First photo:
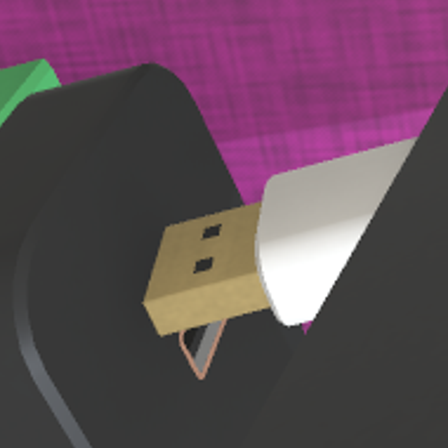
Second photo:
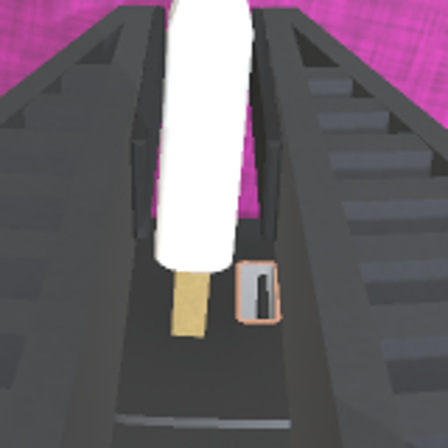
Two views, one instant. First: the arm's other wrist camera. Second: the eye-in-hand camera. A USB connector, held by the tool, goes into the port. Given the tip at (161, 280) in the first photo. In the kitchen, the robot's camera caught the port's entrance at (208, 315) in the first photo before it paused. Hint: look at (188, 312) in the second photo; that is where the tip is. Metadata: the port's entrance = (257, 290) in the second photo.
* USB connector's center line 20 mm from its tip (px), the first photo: (352, 229)
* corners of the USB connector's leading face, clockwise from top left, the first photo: (164, 226), (179, 259), (158, 338), (141, 302)
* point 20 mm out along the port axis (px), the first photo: (379, 276)
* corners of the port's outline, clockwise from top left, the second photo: (240, 263), (273, 264), (276, 319), (240, 319)
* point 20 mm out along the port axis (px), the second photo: (264, 183)
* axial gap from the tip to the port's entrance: 1.0 mm
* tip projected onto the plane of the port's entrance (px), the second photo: (188, 317)
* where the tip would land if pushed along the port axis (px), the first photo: (152, 282)
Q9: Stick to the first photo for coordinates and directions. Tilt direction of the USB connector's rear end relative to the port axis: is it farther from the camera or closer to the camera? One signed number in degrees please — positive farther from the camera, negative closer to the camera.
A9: 8
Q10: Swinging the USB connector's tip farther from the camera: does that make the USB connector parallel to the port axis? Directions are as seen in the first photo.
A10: yes
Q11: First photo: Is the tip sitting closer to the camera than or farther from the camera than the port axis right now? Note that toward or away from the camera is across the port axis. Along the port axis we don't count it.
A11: closer
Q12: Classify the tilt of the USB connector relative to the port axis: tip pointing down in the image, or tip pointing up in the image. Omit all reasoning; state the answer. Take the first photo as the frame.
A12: down
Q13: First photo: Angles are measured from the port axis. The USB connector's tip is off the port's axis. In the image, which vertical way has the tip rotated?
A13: Down
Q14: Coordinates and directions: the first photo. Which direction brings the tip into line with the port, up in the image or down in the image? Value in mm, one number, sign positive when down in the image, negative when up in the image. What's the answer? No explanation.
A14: 4.6
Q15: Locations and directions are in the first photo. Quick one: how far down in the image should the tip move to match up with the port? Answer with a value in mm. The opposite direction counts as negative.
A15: 4.6
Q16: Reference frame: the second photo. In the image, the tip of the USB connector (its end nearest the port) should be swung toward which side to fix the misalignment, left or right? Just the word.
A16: right
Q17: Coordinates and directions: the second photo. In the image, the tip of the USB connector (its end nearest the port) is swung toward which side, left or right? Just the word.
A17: left
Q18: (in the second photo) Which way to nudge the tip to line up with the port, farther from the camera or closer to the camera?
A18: farther
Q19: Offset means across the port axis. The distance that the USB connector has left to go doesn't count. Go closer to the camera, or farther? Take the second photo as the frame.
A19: Farther.
